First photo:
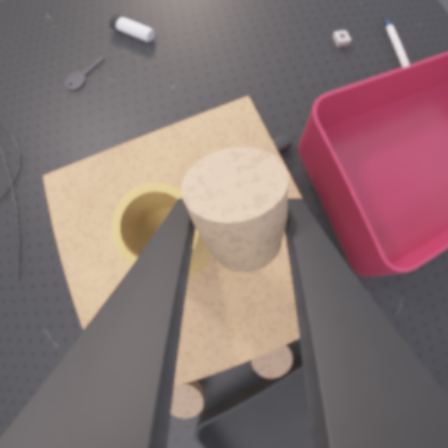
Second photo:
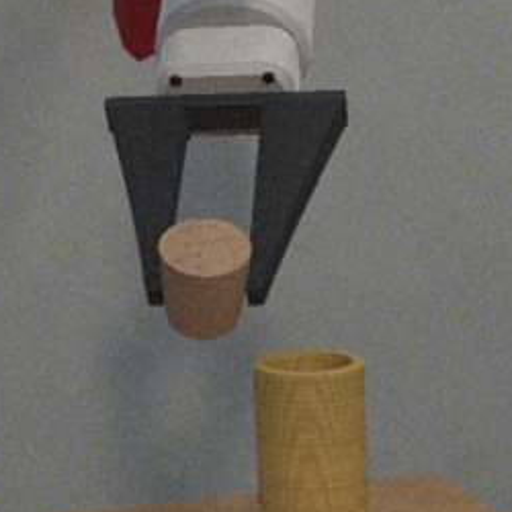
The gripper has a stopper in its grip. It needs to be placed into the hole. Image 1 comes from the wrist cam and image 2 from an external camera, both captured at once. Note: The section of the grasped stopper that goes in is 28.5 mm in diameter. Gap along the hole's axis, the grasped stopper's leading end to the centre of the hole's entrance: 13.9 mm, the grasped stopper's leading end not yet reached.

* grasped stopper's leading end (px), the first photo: [246, 242]
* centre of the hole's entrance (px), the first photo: [154, 226]
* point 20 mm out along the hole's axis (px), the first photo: [140, 215]
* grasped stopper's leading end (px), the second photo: [203, 315]
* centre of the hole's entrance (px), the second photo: [308, 361]
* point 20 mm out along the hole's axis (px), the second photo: [306, 301]
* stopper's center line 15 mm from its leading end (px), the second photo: [204, 281]
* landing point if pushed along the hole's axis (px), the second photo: [204, 356]
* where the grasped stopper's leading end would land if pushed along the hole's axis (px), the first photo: [245, 247]
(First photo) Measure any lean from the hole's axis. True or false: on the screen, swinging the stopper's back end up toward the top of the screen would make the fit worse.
True
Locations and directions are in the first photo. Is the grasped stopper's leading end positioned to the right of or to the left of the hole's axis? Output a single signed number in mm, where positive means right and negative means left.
35.5
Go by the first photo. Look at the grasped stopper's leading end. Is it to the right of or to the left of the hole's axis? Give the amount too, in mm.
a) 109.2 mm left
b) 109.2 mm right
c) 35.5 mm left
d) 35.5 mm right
d
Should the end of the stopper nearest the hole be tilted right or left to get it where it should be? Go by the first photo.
left
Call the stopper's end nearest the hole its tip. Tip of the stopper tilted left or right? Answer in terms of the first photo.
Right
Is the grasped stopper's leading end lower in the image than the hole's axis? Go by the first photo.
yes
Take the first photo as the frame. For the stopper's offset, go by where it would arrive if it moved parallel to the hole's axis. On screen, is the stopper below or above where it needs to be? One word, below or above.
below
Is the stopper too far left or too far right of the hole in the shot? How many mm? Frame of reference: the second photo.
Left, 34.4 mm
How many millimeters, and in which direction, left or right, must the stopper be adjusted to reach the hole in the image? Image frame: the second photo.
34.4 mm, right
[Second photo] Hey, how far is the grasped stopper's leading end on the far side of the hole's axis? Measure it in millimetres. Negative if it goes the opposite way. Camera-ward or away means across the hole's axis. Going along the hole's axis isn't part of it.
11.5
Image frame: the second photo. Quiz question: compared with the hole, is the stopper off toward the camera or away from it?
Away from it
